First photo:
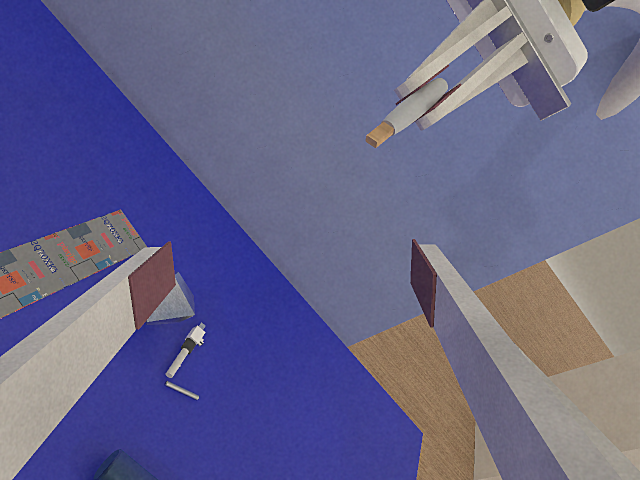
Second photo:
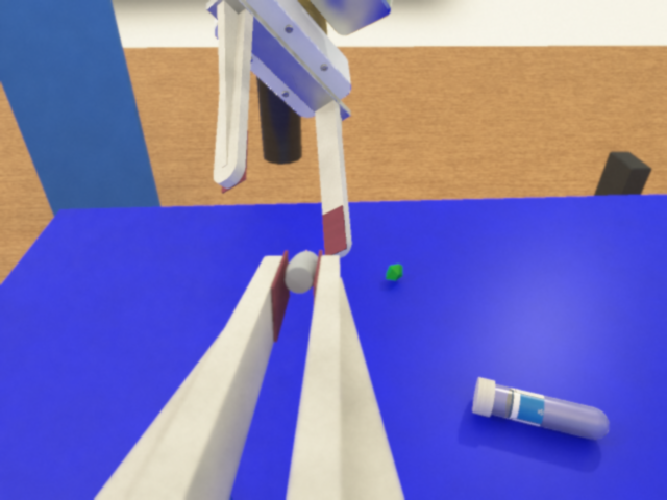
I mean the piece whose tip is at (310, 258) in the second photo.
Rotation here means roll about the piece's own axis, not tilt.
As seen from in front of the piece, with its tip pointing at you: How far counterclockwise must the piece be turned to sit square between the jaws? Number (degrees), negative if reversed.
-31
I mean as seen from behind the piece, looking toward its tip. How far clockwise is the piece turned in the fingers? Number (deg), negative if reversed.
31
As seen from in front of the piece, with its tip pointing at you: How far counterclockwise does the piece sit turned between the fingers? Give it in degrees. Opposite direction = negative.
31
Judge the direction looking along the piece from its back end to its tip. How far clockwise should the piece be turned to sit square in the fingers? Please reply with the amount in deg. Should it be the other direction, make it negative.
-31
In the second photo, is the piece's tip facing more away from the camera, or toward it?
Away
